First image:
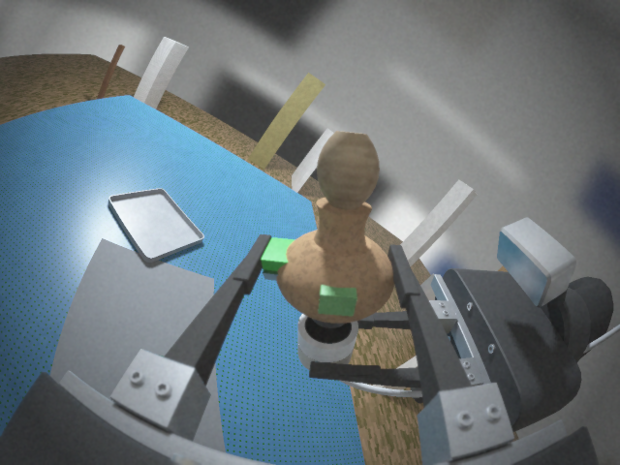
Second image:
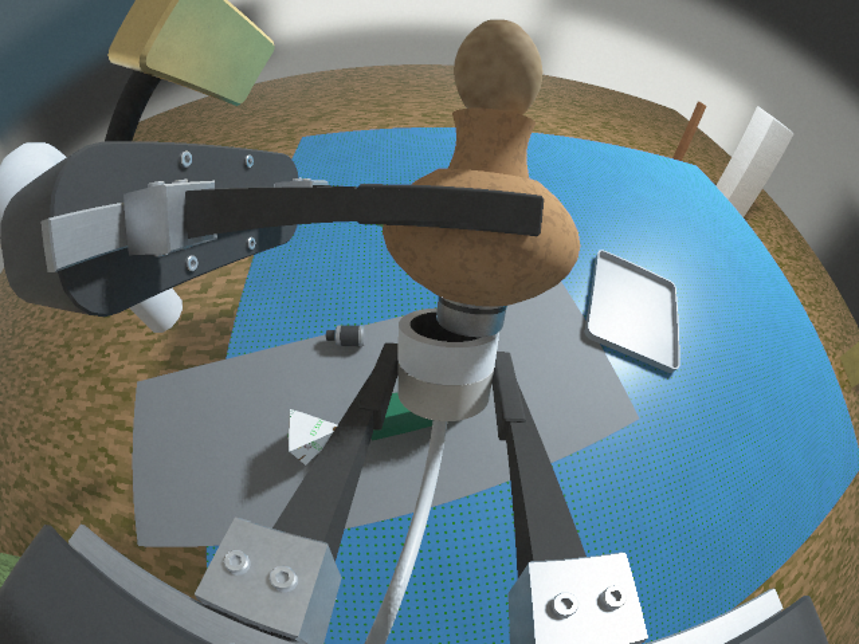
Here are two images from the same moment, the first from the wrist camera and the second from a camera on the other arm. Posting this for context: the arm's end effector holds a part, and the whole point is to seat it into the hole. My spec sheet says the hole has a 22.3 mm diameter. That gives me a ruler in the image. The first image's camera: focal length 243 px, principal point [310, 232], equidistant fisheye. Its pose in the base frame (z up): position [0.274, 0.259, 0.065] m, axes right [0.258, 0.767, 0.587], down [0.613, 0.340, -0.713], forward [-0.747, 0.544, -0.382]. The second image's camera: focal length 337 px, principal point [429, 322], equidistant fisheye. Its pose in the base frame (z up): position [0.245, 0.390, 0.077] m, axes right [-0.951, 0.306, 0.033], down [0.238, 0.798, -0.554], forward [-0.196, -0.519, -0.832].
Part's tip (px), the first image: [329, 314]
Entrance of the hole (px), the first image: [328, 325]
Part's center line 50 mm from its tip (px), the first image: [342, 222]
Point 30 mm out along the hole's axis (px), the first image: [333, 277]
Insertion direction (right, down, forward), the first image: [-0.03, 0.89, 0.46]
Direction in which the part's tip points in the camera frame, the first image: [-0.06, 0.90, 0.43]
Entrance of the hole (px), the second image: [449, 325]
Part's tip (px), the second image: [469, 322]
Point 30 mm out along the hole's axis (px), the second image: [456, 221]
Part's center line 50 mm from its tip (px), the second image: [491, 145]
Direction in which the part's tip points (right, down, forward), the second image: [-0.09, 0.91, 0.40]
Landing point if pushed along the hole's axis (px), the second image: [469, 327]
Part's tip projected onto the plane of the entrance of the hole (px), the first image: [329, 316]

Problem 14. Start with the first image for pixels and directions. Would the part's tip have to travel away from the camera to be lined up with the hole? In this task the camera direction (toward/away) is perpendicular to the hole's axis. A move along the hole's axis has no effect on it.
No

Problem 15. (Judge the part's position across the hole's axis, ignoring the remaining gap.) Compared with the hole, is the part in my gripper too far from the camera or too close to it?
It's too far from the camera.

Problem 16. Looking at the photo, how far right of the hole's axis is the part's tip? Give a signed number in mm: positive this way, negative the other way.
0

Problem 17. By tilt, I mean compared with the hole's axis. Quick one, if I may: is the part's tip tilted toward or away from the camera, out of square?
Toward
